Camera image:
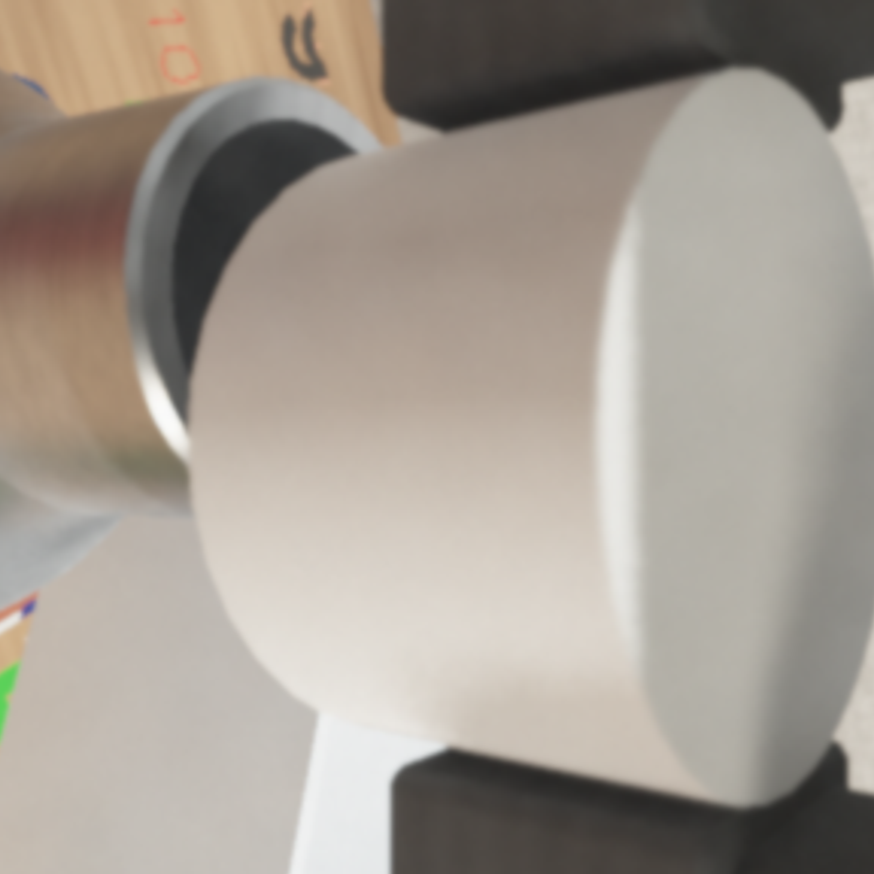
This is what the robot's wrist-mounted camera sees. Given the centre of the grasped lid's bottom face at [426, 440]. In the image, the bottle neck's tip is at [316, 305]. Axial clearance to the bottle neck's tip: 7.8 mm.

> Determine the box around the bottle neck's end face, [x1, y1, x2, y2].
[141, 85, 438, 516]

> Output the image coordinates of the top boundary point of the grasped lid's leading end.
[410, 156]

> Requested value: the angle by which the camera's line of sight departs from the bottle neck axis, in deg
49

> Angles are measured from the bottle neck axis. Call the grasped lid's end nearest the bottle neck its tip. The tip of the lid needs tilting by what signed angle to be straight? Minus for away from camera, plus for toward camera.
+6°

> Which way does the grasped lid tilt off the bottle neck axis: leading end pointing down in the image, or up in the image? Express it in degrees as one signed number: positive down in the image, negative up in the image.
1

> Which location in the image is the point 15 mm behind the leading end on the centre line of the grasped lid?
[663, 438]

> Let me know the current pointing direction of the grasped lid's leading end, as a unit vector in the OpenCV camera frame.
[-0.83, 0.01, 0.56]

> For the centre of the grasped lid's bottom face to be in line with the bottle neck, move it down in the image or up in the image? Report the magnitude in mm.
8 mm up

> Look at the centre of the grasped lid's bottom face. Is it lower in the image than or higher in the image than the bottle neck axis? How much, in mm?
8 mm lower

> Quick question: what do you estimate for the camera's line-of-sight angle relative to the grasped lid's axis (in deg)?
48

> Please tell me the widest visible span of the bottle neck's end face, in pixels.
432

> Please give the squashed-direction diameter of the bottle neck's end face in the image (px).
293
